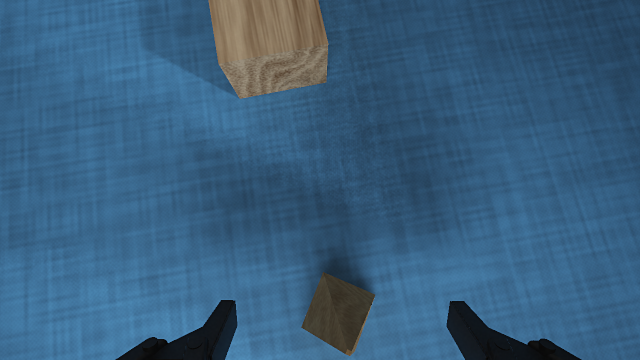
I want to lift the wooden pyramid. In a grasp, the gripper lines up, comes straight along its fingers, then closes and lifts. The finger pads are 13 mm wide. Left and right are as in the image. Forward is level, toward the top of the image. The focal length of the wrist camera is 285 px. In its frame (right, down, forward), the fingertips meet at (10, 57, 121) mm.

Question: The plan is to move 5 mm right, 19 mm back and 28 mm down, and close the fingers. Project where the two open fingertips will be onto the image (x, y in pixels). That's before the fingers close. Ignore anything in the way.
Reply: (260, 337) and (436, 338)

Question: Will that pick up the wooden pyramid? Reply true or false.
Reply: true

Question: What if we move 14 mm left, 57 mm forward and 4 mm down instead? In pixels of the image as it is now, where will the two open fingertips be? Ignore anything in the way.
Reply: (215, 183) and (405, 184)

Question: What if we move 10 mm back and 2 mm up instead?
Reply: (234, 338) and (451, 339)
